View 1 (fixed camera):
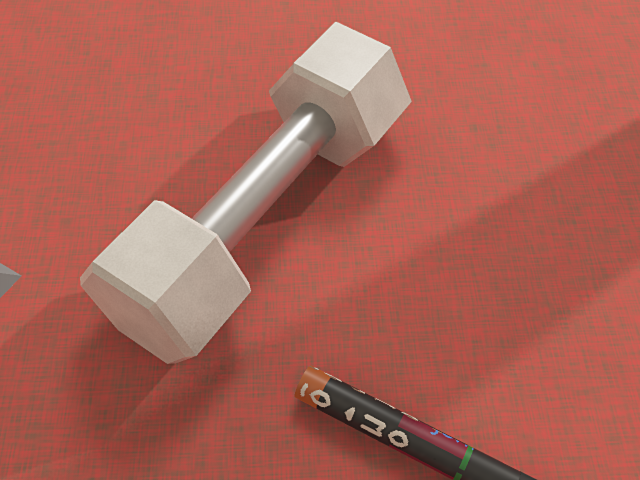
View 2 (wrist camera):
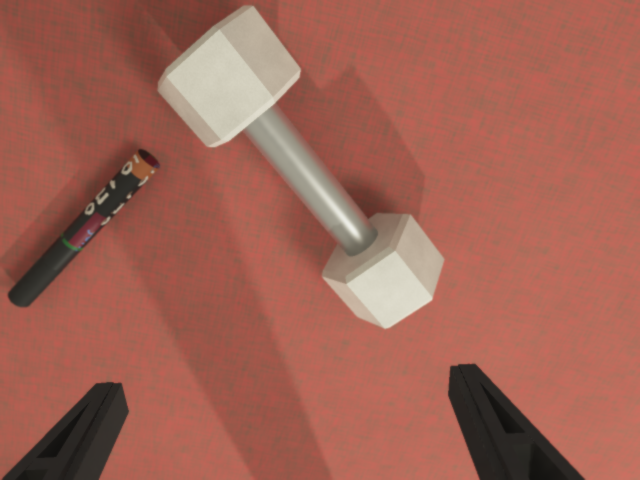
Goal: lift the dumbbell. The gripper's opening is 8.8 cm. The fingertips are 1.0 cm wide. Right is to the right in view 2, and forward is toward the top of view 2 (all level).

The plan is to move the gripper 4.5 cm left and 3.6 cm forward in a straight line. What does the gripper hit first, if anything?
Nothing
